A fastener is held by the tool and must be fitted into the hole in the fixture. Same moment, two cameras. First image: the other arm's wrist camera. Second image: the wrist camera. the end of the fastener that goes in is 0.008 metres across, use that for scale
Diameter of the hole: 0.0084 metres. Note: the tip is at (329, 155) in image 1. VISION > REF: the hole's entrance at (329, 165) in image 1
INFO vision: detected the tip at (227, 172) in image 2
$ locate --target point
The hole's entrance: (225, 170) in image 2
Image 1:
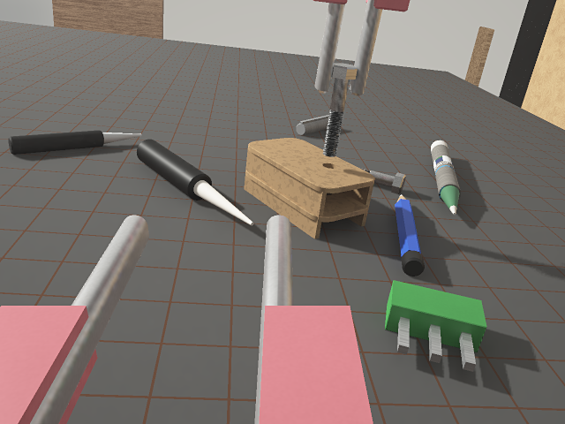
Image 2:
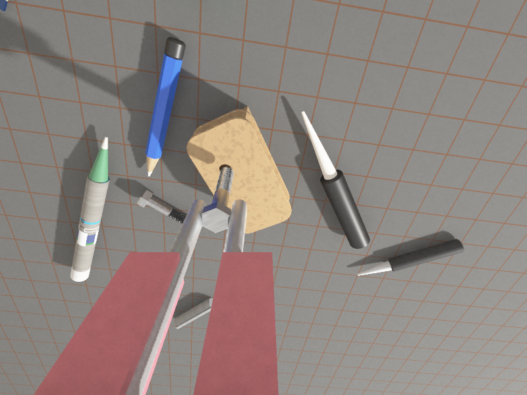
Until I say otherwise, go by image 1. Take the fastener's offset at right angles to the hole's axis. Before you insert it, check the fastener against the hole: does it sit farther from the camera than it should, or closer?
Closer

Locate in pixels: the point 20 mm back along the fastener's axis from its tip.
(335, 120)

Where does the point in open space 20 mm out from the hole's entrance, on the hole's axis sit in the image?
(335, 132)

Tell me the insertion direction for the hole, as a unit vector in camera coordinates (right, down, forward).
[-0.12, 0.90, 0.43]

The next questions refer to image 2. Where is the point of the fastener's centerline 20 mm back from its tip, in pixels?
(223, 189)

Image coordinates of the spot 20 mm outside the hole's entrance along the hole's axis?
(221, 186)

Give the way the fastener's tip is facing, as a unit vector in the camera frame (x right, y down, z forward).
[-0.01, -0.52, 0.85]

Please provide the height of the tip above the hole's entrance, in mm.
7.3

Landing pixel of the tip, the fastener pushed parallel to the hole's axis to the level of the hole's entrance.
(228, 167)

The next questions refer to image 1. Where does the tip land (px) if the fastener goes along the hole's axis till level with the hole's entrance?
(327, 167)
